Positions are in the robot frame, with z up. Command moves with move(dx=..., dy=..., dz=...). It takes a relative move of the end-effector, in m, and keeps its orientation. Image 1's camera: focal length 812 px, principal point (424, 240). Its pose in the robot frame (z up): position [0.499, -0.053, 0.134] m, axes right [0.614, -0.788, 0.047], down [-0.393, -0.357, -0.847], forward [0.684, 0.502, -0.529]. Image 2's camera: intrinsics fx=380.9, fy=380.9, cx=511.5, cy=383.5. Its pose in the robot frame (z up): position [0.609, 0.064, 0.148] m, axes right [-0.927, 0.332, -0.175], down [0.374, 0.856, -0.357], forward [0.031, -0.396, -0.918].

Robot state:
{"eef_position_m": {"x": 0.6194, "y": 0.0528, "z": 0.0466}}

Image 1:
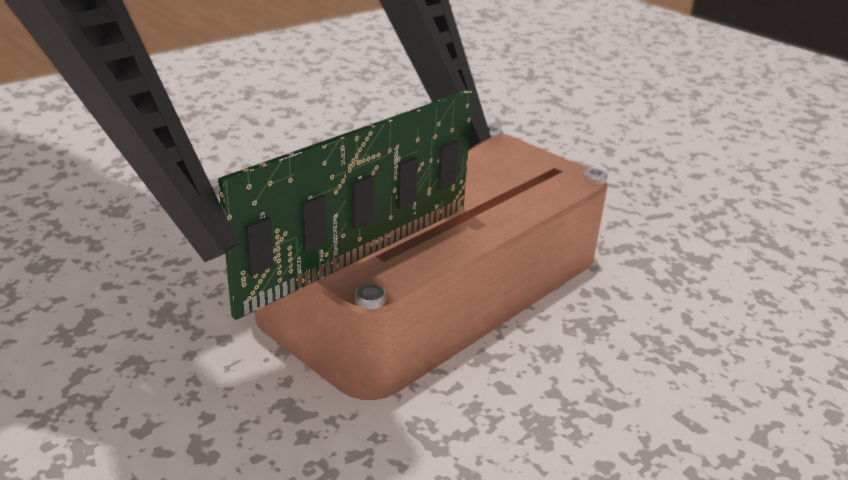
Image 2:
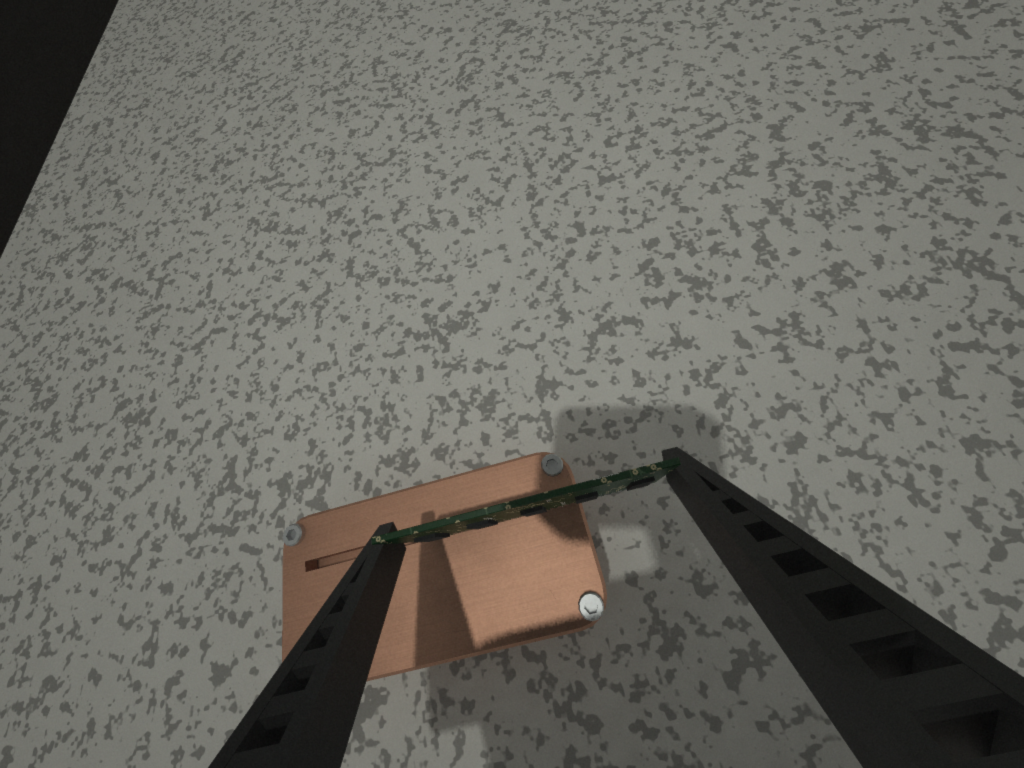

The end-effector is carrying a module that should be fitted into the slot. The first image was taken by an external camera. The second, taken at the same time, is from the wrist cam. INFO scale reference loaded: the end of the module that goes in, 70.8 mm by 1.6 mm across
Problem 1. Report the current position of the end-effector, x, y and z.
{"x": 0.6194, "y": 0.0528, "z": 0.0466}
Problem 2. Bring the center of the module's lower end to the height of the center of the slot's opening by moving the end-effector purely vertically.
move(dx=0.0000, dy=0.0000, dz=-0.0020)
